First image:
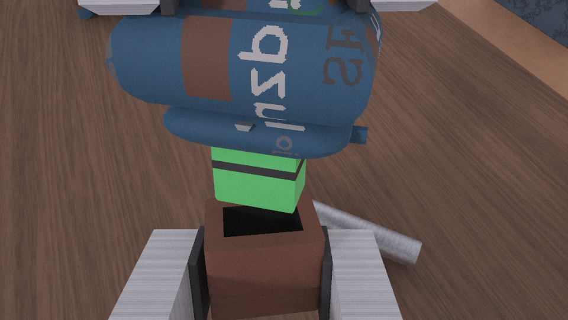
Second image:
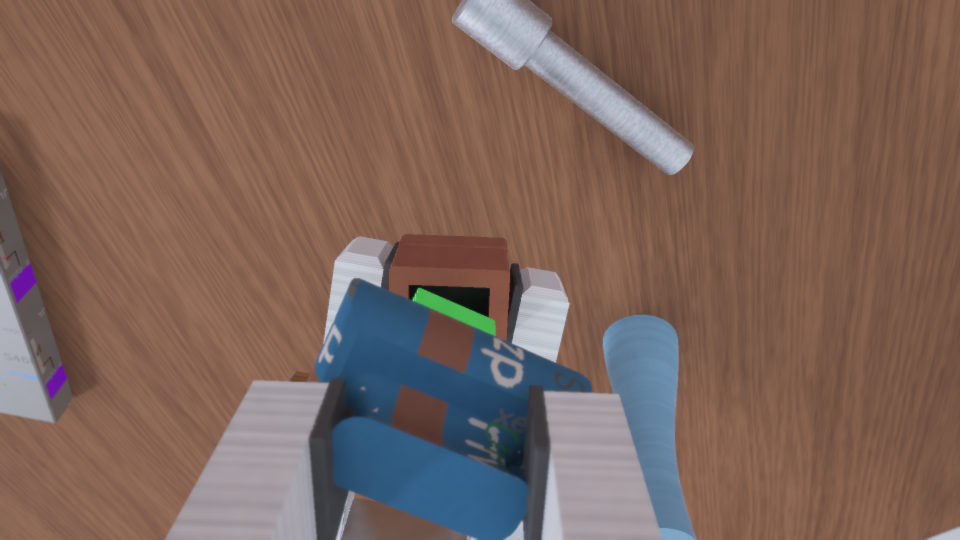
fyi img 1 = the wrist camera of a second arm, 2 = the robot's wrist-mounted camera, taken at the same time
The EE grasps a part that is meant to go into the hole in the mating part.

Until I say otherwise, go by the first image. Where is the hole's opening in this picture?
(261, 218)
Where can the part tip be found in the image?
(261, 193)
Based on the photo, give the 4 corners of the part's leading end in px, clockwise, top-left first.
(234, 176), (302, 187), (292, 213), (217, 200)
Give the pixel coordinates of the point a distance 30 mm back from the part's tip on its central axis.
(259, 63)
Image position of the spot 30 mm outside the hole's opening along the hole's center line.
(260, 99)
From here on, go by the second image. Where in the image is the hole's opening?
(448, 308)
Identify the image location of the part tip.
(446, 323)
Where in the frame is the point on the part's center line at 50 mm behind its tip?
(428, 471)
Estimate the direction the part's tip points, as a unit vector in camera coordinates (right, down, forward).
[0.01, -0.36, 0.93]
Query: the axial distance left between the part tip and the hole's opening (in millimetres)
7.3 mm
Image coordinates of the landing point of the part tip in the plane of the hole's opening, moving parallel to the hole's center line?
(448, 309)
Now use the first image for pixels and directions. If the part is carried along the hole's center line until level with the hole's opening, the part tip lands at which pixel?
(261, 218)
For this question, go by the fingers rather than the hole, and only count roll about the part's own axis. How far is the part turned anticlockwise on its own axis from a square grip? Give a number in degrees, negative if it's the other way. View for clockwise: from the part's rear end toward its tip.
-23
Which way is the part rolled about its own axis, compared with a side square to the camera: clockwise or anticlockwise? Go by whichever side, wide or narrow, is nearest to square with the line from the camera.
Clockwise
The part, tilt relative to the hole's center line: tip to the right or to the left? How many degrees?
0°
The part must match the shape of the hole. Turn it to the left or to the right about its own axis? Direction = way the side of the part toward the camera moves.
Right
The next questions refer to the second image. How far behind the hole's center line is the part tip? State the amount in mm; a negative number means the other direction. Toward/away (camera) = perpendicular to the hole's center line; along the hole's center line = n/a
0.1
